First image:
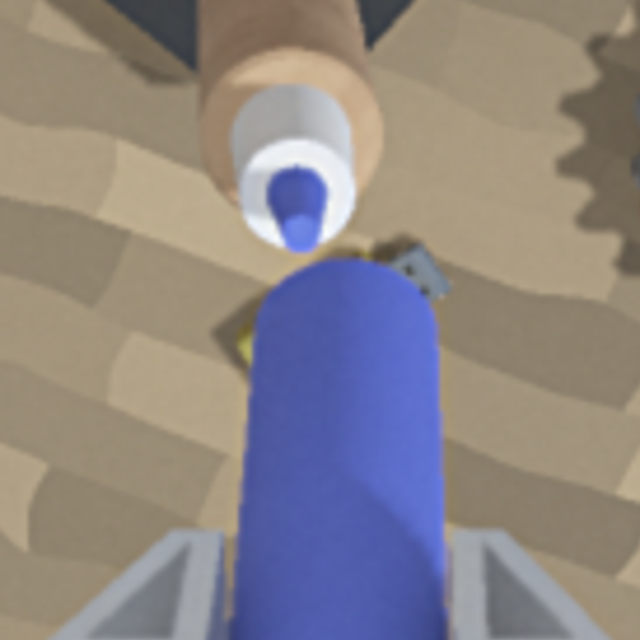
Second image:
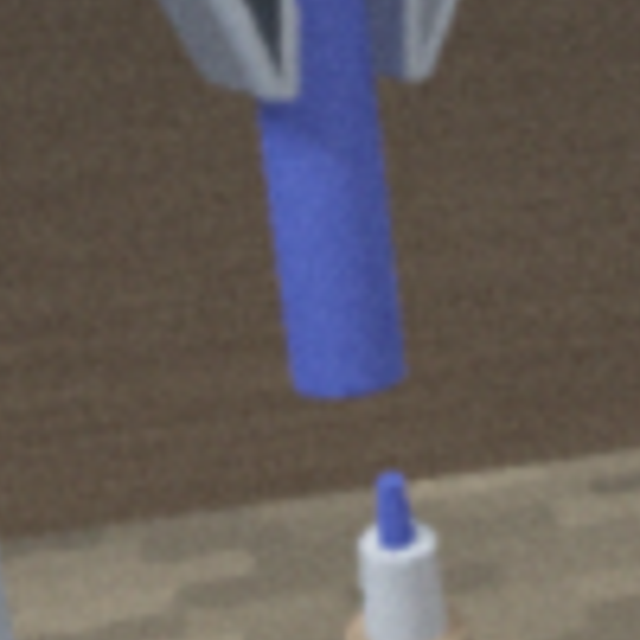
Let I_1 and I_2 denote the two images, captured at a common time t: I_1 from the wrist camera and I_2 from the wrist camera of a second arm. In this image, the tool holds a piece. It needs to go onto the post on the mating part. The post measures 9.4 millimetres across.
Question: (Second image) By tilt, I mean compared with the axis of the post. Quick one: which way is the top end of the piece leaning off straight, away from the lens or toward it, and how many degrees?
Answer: Away from the lens, 9.4°
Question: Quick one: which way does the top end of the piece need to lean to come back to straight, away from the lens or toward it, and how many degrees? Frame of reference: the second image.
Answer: Toward the lens, 9.4°
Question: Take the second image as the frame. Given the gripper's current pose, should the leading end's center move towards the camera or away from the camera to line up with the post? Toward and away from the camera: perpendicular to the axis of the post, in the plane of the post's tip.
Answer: towards
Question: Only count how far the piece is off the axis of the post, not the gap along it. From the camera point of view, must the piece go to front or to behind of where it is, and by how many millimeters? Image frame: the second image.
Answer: To front, 0.9 mm
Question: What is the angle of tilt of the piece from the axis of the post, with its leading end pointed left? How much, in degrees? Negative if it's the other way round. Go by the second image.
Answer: -0.2
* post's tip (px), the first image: (301, 234)
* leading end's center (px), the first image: (345, 335)
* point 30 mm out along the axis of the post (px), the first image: (321, 421)
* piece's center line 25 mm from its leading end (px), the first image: (340, 569)
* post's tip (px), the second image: (390, 480)
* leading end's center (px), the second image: (350, 380)
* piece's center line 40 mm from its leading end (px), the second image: (306, 8)
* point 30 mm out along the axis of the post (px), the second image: (363, 232)
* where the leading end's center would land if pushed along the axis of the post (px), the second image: (361, 480)
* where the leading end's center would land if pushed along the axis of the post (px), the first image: (335, 262)
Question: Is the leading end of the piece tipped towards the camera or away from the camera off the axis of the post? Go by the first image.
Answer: towards
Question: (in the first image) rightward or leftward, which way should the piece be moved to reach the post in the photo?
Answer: leftward
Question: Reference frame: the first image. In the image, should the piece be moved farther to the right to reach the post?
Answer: No
